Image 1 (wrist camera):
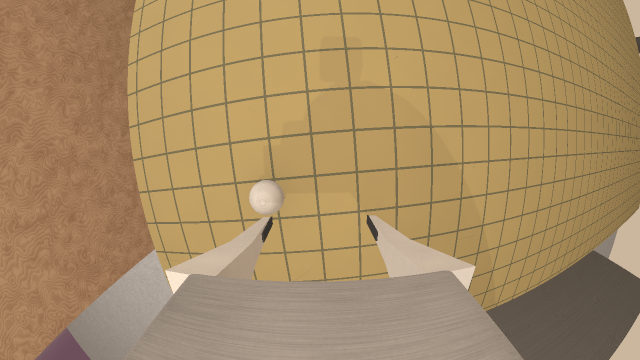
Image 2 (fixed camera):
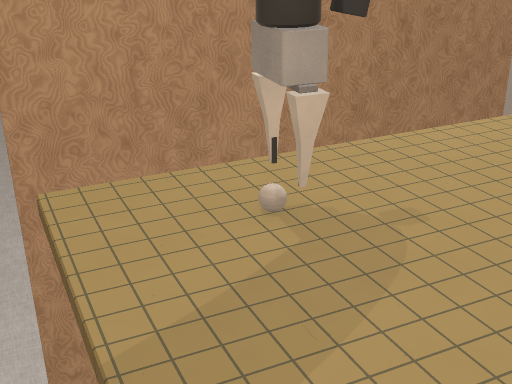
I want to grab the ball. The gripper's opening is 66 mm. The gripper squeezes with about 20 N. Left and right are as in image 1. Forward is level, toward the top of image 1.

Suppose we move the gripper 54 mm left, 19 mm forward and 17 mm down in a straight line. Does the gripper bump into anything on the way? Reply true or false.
false
